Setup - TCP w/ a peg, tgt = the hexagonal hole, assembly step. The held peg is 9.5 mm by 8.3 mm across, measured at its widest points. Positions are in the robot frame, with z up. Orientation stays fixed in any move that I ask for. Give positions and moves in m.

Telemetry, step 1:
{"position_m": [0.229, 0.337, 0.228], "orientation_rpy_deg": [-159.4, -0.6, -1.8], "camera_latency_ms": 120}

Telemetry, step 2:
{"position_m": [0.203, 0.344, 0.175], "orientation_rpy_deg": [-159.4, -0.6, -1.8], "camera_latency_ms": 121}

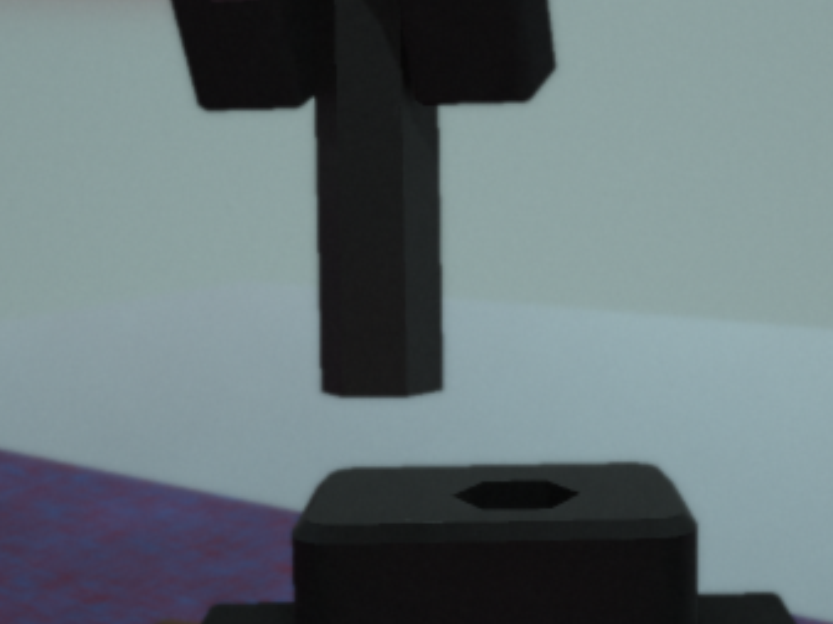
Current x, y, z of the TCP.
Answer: [0.203, 0.344, 0.175]
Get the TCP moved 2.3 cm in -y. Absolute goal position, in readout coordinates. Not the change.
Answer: [0.203, 0.321, 0.175]
